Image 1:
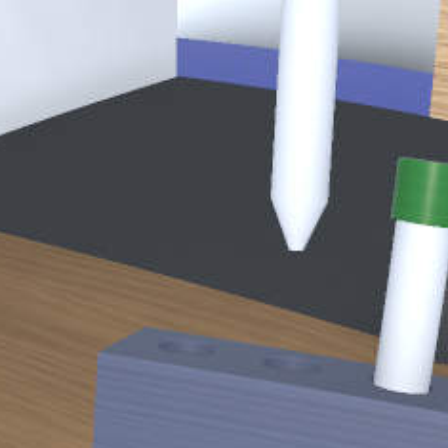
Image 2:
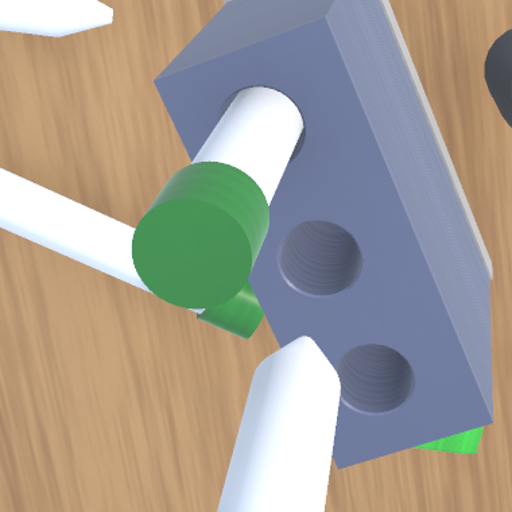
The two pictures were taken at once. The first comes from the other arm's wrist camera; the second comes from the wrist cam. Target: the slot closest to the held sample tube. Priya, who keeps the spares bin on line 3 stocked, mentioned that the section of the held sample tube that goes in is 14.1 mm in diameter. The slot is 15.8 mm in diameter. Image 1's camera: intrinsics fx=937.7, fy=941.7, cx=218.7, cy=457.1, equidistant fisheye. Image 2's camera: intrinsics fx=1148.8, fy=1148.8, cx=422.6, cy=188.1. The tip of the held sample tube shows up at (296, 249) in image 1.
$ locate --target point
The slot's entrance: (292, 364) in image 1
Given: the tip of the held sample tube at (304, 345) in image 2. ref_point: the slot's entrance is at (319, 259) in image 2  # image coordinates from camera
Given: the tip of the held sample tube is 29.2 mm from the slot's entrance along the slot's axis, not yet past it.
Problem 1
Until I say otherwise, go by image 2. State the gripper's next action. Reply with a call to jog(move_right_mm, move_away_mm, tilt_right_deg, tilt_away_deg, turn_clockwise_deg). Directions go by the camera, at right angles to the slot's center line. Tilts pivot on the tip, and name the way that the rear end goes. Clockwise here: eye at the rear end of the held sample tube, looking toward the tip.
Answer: jog(-1.7, -1.9, -2, -2, 0)
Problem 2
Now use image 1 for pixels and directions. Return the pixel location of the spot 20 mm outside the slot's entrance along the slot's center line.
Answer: (301, 287)
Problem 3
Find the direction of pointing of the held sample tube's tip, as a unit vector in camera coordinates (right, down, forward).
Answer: [-0.05, 0.93, 0.35]
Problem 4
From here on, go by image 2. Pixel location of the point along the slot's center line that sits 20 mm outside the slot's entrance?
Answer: (305, 307)
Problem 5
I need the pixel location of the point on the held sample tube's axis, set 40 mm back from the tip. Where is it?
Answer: (274, 497)
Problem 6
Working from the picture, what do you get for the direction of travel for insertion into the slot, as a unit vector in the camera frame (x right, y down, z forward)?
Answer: [0.04, -0.36, 0.93]
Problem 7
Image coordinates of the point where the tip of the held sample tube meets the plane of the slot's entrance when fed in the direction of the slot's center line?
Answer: (325, 270)
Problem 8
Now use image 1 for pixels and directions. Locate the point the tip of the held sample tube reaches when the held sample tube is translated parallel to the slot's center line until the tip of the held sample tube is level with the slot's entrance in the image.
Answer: (282, 362)
